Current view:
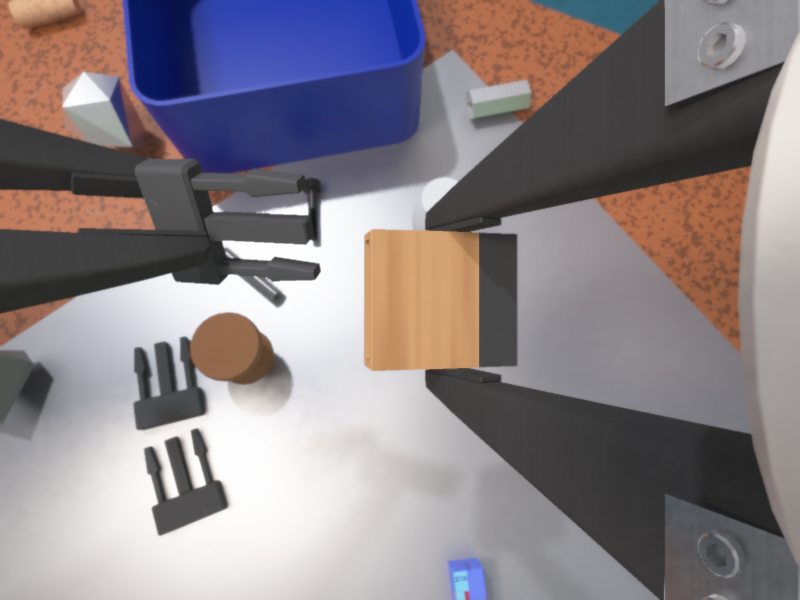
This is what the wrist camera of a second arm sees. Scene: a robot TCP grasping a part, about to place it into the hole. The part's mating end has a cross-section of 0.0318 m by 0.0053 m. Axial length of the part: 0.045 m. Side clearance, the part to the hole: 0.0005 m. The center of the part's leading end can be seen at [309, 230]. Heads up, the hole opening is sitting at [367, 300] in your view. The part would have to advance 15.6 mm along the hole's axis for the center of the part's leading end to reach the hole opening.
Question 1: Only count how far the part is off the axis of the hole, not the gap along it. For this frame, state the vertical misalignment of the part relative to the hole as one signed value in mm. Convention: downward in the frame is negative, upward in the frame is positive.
+18.5 mm
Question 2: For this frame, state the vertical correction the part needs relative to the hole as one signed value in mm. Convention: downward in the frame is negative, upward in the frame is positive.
-18.5 mm
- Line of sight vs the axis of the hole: 80°
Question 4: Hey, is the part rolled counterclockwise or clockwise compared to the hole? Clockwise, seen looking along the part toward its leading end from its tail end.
Clockwise
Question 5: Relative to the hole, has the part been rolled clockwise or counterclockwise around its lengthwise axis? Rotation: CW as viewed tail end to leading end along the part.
Clockwise
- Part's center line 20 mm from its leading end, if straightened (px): [230, 227]
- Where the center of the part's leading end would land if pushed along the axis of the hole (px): [367, 231]
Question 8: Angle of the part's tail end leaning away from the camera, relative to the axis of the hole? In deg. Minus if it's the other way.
27
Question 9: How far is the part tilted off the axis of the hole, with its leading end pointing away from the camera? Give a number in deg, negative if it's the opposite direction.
-27
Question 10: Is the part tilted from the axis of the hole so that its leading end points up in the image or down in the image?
Down
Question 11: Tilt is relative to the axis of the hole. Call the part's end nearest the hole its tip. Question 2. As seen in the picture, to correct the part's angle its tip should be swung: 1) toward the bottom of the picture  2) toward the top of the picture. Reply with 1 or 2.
2
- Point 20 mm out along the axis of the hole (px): [292, 300]
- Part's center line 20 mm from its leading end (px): [241, 227]
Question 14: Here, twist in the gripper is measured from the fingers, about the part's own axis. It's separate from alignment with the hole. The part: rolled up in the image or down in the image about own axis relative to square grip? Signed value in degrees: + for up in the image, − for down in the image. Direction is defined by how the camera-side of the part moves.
30
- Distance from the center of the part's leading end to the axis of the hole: 18.5 mm
